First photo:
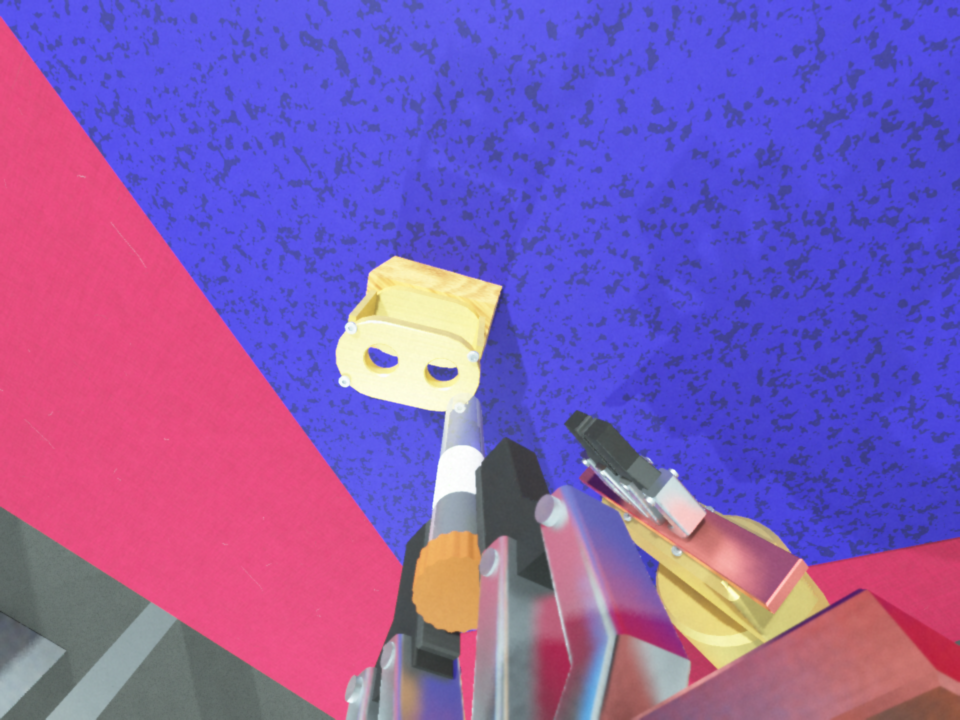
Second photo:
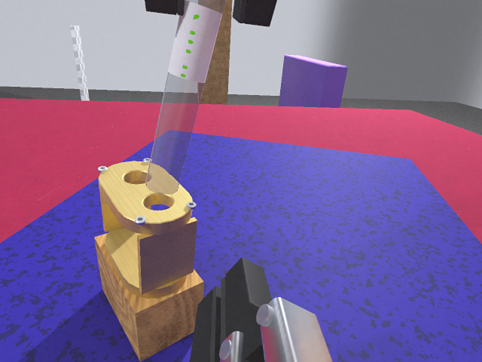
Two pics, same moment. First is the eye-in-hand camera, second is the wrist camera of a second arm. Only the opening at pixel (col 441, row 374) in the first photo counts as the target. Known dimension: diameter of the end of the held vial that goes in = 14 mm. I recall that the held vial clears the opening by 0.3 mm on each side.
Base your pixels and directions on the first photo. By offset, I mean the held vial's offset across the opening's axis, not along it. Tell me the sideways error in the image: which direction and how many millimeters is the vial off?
Right, 11.7 mm
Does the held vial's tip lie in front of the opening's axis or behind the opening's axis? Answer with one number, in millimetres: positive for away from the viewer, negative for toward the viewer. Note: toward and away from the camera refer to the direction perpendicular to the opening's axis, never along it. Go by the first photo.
4.9
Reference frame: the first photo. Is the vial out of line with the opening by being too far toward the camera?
No
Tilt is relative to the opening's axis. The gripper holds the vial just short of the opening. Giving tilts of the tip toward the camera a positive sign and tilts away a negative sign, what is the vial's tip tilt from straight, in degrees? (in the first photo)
-11.6°
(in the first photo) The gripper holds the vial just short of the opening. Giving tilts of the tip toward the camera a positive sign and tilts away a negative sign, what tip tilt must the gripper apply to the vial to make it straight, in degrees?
+11.6°
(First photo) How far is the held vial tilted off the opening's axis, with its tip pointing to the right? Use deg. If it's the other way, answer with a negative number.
-1.3
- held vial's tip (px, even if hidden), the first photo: [464, 408]
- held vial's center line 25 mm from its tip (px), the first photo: [463, 434]
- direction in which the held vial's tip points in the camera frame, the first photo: [-0.02, -0.26, 0.97]
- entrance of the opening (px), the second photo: [158, 201]
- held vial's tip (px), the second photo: [161, 187]
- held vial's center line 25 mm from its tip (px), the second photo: [173, 133]
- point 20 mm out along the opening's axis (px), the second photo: [158, 165]
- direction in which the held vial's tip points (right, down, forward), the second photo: [-0.29, 0.87, 0.39]
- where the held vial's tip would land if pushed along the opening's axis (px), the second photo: [161, 216]
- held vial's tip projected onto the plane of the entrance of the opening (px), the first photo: [466, 388]
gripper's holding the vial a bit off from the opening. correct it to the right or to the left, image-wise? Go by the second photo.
to the left
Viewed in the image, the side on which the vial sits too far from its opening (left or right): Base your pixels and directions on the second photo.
Right
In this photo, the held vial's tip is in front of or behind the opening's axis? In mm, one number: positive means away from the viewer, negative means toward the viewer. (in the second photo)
-12.6
